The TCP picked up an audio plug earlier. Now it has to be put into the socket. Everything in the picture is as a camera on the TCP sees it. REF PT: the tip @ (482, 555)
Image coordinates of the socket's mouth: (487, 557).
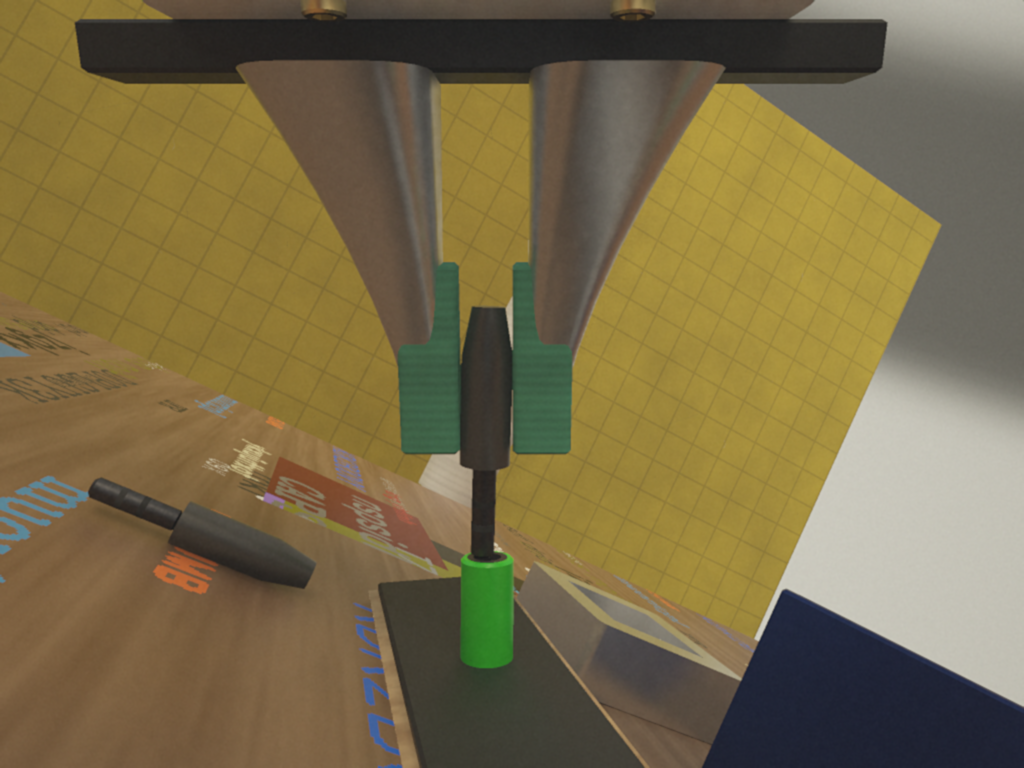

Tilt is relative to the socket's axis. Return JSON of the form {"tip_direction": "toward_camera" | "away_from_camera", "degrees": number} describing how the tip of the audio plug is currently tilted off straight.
{"tip_direction": "away_from_camera", "degrees": 6}
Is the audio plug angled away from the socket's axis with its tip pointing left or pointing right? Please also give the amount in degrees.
left, 1°
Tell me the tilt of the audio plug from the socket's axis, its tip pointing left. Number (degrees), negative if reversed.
1
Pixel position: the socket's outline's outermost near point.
(487, 561)
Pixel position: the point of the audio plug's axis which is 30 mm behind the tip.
(487, 353)
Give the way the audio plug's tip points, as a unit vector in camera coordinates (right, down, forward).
[-0.03, 0.99, 0.16]
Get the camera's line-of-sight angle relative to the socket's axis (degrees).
74°
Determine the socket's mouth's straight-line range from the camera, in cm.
10.9 cm
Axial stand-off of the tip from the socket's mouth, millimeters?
0.3 mm
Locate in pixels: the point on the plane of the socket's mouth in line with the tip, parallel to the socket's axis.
(482, 557)
